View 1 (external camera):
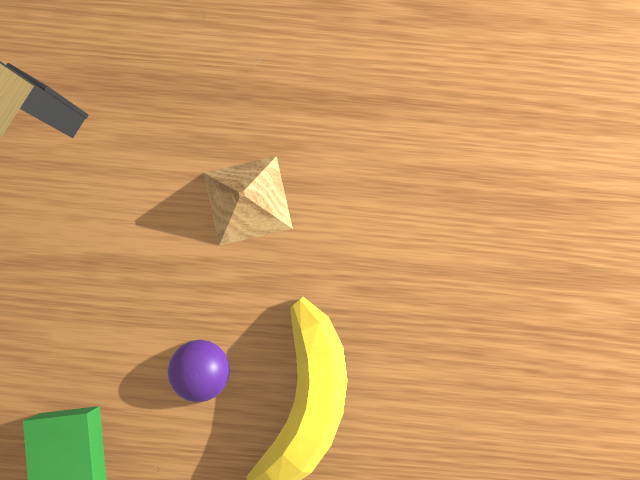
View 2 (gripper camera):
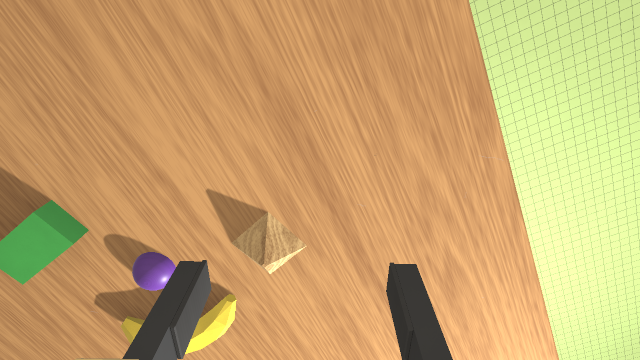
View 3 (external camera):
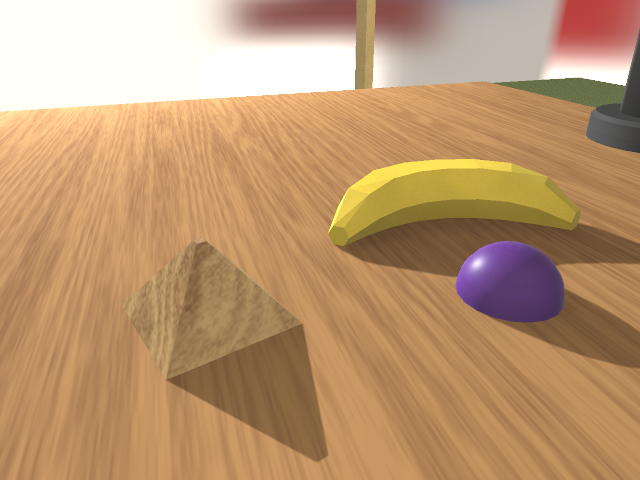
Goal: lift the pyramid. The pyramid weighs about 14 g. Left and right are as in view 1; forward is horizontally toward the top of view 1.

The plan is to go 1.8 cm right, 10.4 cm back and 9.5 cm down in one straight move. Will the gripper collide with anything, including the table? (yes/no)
yes
